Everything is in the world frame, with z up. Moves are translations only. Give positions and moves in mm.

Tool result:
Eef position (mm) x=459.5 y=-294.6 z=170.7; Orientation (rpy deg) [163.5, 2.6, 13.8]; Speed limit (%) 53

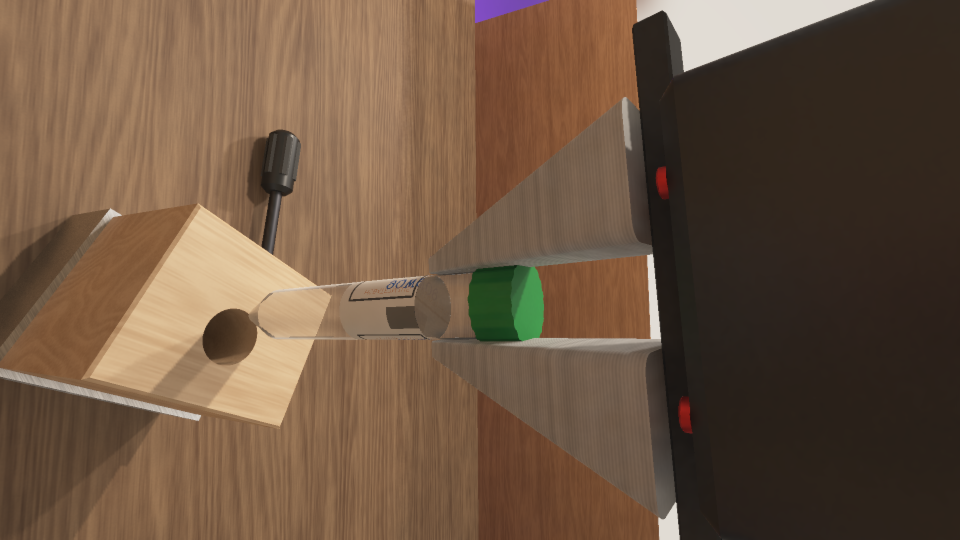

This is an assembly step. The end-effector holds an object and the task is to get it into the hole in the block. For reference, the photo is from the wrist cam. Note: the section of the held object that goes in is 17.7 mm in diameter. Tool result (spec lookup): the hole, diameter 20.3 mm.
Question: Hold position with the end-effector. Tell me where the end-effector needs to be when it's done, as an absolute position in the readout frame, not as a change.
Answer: x=459.5 y=-294.6 z=170.7
